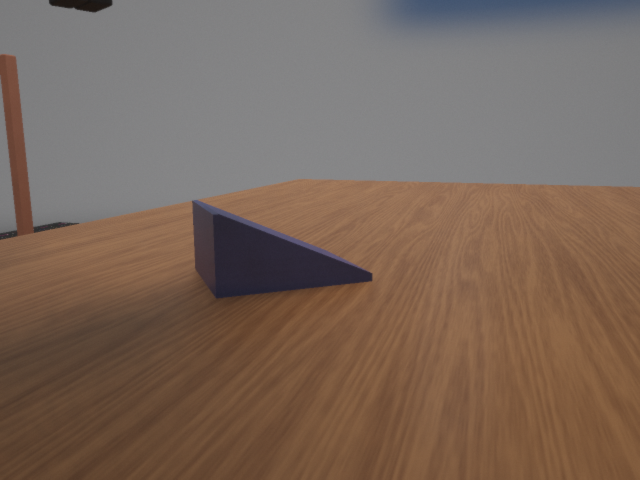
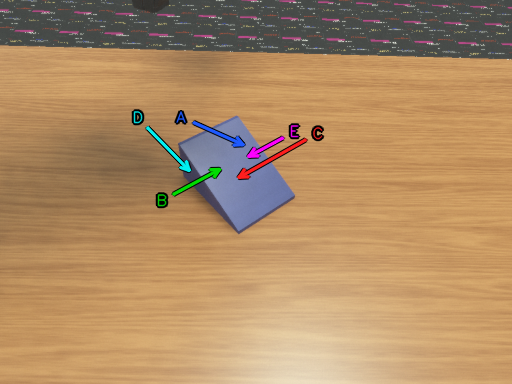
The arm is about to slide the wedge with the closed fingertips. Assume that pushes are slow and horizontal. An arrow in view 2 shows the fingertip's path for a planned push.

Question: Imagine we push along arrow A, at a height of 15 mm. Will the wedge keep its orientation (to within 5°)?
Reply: No
